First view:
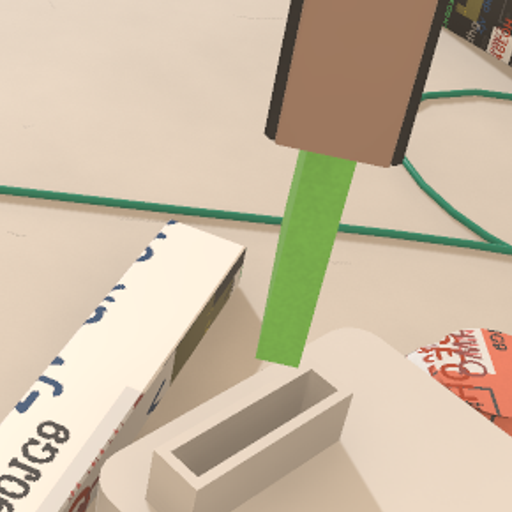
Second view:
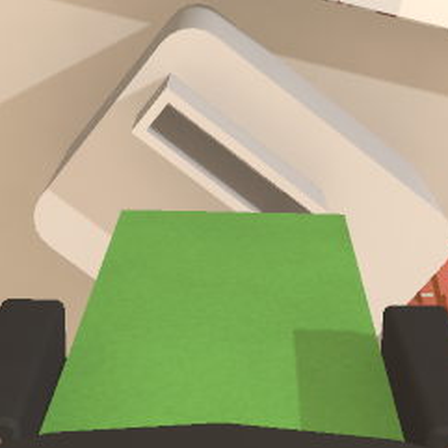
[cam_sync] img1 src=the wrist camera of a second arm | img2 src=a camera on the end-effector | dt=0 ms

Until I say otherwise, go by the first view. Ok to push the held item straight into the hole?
No. Twist the held item 38° clockwise, as seen from its back end. Then guide it straight in.
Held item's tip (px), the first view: (289, 290)
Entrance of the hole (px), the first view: (258, 419)
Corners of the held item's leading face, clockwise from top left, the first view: (281, 222), (318, 231), (298, 369), (255, 359)
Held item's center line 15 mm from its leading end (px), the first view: (308, 217)
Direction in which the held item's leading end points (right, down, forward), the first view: [-0.17, 0.78, 0.60]
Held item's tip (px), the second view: (232, 231)
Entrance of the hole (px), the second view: (230, 172)
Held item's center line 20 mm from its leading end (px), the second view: (229, 287)
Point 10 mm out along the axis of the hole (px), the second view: (231, 190)
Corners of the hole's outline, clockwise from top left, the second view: (168, 102), (314, 214), (291, 241), (146, 130)
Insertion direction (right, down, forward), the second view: [0.04, -0.24, 0.97]
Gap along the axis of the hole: 0.0297 m
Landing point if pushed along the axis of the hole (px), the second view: (231, 172)
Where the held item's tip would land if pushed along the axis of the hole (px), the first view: (258, 419)
